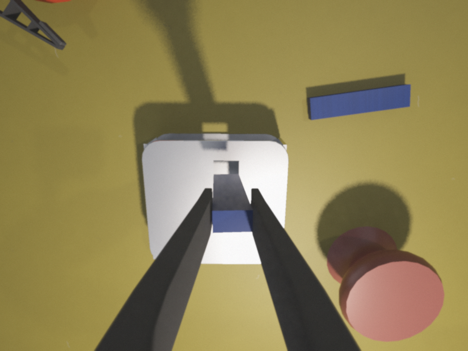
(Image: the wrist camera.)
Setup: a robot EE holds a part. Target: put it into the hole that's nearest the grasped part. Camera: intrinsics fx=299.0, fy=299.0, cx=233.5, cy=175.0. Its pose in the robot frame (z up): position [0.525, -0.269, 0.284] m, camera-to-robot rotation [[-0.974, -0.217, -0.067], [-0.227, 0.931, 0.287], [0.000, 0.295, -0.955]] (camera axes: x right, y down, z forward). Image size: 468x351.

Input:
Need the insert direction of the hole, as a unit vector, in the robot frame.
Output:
[0.00, 0.00, -1.00]
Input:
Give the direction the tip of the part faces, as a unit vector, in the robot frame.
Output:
[0.04, 0.11, -0.99]
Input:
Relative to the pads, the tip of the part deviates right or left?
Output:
Left
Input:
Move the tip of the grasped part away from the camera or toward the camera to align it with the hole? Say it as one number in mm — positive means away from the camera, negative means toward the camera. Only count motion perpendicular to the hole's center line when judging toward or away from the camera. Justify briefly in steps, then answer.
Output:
Tip at [226, 181], hole at [226, 168]
Gap along the axis ≈ 29.6 mm
Pushed straight in, it lands at [227, 170]
Its miss has a component of 2.0 px away from the camera
Scale that way ≈ 1.12 px/mm
Offset = 2.0 / 1.12 = 1.8 mm
Final answer: -1.8
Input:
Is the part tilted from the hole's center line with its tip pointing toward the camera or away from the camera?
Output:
Away
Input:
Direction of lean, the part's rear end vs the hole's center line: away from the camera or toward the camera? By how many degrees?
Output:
Toward, 6 degrees
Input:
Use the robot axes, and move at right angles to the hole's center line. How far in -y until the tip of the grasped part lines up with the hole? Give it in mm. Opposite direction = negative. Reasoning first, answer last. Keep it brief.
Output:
Move right ≈ -0.8 mm, along [-0.99, -0.14, 0.00]
Move away from the camera ≈ -1.8 mm, along [-0.14, 0.99, 0.00]
y: -0.8 × -0.14 + -1.8 × 0.99 = -1.7 mm
Final answer: +1.7
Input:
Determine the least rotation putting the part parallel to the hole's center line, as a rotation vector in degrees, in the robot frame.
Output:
[-6, 2, 0]
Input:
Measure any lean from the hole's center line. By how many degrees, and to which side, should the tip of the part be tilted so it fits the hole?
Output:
3° to the right
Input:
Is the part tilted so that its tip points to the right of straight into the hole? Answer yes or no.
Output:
no
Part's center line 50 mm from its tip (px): [229, 199]
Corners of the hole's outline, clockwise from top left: [213, 160], [239, 160], [239, 176], [213, 176]
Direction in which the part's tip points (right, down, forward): [-0.06, -0.20, 0.98]
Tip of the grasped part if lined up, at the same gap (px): [225, 178]
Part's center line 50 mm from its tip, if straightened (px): [224, 207]
